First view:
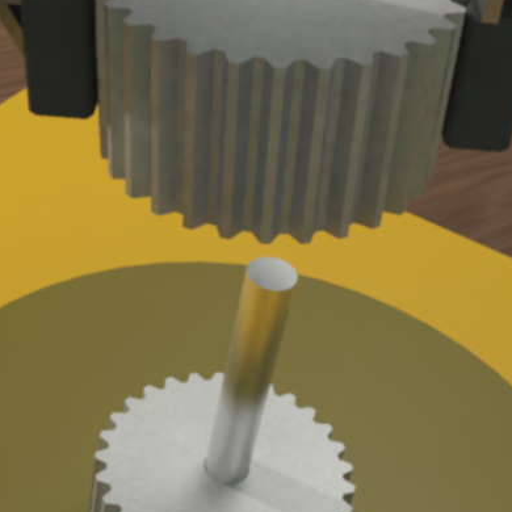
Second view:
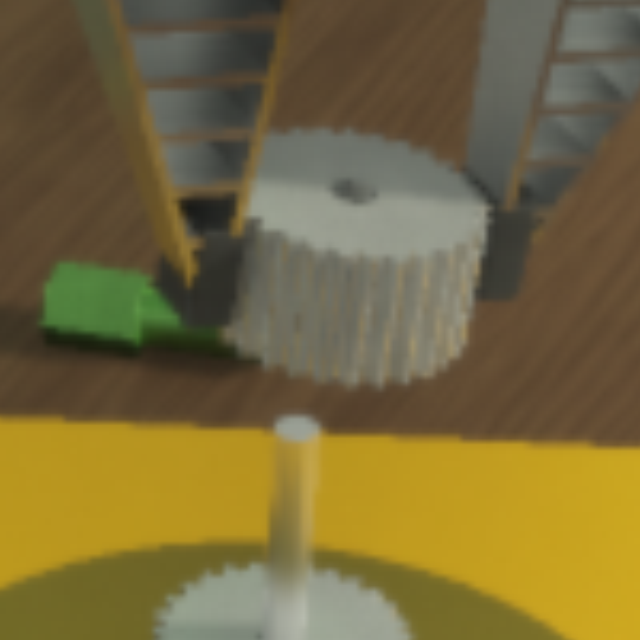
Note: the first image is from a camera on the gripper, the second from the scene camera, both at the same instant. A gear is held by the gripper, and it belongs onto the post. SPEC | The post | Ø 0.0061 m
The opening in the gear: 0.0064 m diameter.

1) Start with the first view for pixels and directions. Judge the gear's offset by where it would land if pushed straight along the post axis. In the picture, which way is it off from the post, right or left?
left
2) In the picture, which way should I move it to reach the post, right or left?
right
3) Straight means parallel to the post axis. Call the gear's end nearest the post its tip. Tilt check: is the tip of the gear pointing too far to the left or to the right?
right
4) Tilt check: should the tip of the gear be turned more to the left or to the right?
left
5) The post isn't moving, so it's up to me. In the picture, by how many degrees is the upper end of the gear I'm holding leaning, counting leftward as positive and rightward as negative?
6°
